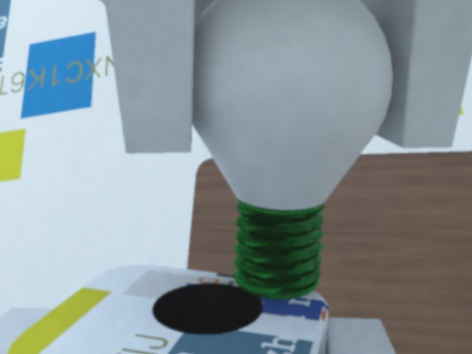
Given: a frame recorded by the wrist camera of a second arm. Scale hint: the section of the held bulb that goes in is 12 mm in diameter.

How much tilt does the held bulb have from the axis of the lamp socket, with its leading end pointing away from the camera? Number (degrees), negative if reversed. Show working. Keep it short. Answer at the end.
Leading end at (276, 280)
30 mm back along its center line: (287, 59)
If it were straight, that would be at (284, 58)
The difference has a component of 0.5 px nearer to the camera
At about 0.51 px/mm, that's 0.5 / 0.51 = 1.0 mm
Its rear end leans asin(1.0 / 30) = 2° that way, so its leading end points further from the camera
Answer: +2

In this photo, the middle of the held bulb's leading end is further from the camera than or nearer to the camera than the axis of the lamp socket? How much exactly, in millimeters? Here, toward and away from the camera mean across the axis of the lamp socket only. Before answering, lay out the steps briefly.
Leading end at (276, 280), lamp socket at (208, 306)
Gap along the axis ≈ 0.3 mm
Pushed straight in, it lands at (276, 282)
Its miss has a component of 24.6 px further from the camera
Scale that way ≈ 3.45 px/mm
Offset = 24.6 / 3.45 = 7.1 mm
Answer: 7.1 mm further

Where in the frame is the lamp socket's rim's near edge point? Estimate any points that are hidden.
(203, 335)

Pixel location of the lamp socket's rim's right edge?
(263, 307)

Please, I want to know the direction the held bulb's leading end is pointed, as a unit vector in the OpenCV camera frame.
[-0.04, 0.99, 0.15]
